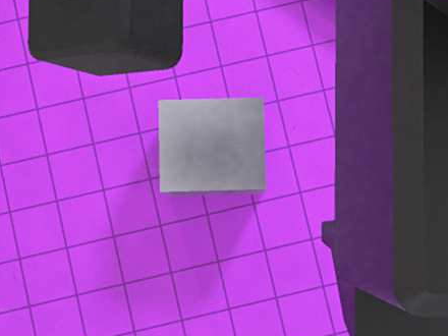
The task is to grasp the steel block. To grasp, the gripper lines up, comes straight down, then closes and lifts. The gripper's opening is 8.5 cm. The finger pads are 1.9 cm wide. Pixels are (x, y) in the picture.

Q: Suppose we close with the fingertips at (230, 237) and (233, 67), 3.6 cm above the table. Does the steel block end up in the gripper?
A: Yes
